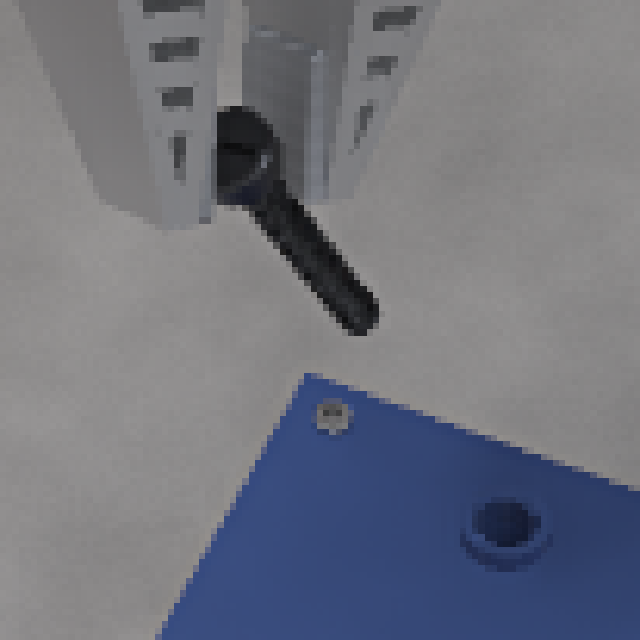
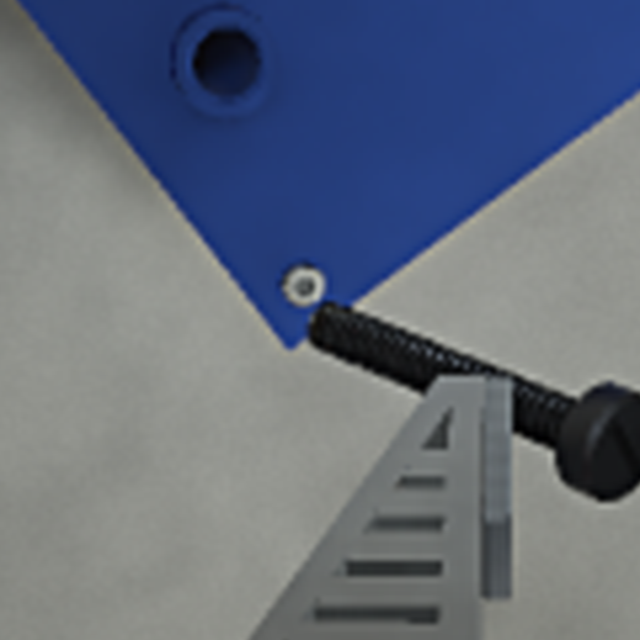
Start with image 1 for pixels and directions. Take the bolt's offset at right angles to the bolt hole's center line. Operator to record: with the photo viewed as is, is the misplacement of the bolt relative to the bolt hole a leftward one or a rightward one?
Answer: Leftward
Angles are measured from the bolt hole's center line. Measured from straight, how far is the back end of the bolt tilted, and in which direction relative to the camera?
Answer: 16°, toward the camera
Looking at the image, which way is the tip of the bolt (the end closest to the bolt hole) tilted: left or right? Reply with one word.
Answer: right
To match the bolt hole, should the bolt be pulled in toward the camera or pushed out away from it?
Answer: Pulled in
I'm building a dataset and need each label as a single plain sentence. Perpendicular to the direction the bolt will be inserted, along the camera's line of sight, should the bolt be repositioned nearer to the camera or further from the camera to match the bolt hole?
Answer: It should be repositioned nearer to the camera.
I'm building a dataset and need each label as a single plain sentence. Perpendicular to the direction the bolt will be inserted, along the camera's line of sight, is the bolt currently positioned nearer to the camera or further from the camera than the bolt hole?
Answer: It is positioned further from the camera.
